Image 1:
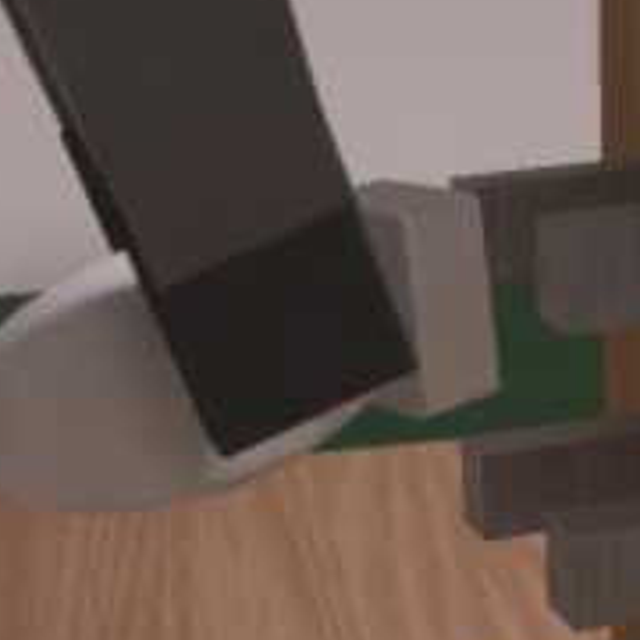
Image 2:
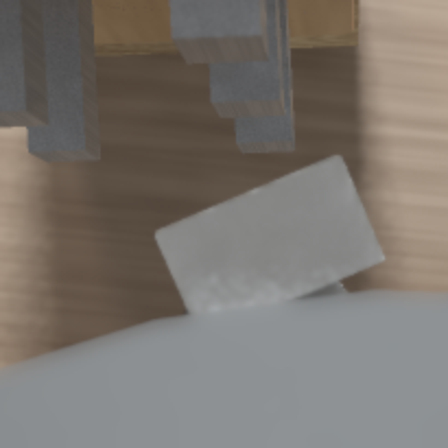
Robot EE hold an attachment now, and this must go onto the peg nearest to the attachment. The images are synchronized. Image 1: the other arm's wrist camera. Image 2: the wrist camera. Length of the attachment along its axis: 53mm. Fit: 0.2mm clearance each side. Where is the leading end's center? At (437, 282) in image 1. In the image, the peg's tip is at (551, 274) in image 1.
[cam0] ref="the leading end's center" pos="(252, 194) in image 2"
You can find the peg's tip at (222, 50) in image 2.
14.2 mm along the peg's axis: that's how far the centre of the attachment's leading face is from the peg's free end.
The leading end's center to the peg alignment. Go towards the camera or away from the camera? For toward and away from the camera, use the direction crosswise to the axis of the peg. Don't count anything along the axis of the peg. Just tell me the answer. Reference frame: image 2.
Away

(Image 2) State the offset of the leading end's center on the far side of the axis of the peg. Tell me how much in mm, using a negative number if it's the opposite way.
-1.5

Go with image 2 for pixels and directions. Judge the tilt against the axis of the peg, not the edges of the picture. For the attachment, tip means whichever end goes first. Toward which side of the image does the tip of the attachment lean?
Left

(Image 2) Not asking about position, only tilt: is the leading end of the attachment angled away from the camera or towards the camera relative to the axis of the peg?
Towards
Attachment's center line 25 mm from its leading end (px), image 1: (247, 346)
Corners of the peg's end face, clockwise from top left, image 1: (535, 215), (564, 227), (566, 335), (538, 318)
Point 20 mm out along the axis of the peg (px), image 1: (381, 296)
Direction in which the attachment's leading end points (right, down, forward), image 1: [0.82, -0.28, 0.50]
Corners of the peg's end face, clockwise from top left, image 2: (171, 38), (261, 35), (268, 60), (187, 64)
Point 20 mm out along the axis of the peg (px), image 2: (233, 256)
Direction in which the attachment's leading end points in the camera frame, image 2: [-0.39, -0.91, -0.11]
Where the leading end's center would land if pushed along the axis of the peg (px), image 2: (244, 46)
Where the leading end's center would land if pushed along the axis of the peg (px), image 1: (558, 267)
